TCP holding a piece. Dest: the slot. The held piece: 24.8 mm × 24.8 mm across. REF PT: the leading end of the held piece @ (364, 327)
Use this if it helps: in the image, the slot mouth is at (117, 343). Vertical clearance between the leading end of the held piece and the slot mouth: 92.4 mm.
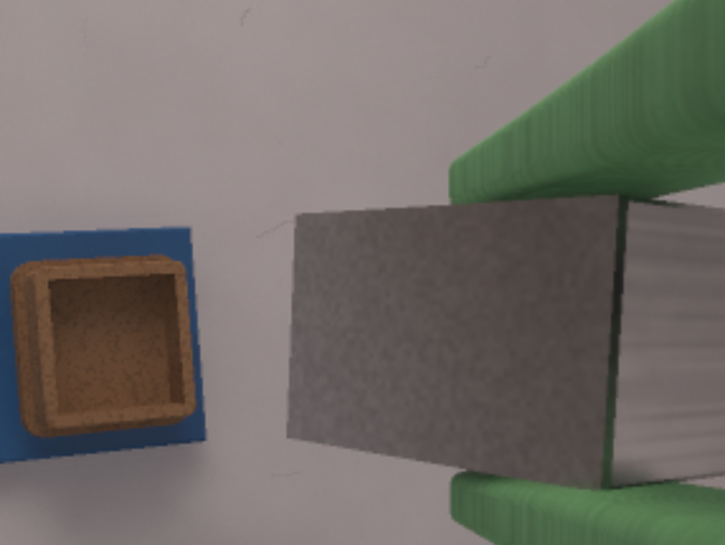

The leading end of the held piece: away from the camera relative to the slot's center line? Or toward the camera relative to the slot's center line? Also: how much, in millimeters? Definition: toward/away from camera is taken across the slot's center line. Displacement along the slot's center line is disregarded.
0.3 mm toward
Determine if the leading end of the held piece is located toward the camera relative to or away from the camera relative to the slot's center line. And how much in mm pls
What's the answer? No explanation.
0.3 mm toward
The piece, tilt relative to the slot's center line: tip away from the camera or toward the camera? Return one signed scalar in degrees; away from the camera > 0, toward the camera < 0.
-16
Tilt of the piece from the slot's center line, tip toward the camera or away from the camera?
Toward
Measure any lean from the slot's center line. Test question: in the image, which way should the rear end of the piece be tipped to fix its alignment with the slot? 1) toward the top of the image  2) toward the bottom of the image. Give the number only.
1
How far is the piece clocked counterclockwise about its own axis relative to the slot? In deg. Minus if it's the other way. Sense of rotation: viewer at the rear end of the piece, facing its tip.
-4
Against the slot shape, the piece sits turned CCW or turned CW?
CW
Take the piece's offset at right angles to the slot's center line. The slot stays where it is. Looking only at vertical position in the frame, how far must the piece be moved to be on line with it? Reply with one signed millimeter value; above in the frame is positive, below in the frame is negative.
+0.9 mm
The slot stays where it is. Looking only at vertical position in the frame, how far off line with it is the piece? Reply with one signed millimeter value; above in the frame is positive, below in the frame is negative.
-0.9 mm
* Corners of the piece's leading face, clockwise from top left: (295, 219), (435, 231), (426, 422), (286, 432)
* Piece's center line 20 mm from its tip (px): (510, 335)
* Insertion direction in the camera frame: [-0.33, 0.00, 0.94]
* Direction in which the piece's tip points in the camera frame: [-0.58, -0.08, 0.81]
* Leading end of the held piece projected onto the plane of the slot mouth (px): (116, 347)
